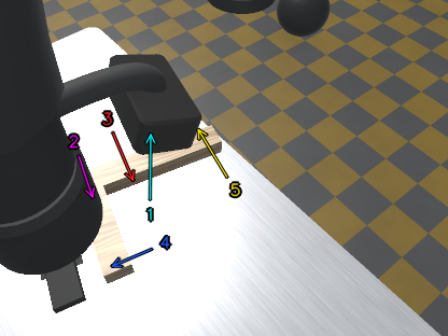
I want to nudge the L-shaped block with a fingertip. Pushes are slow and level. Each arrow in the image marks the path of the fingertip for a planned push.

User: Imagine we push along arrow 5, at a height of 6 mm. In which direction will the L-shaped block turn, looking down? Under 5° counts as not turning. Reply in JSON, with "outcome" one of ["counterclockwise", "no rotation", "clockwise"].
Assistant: {"outcome": "counterclockwise"}
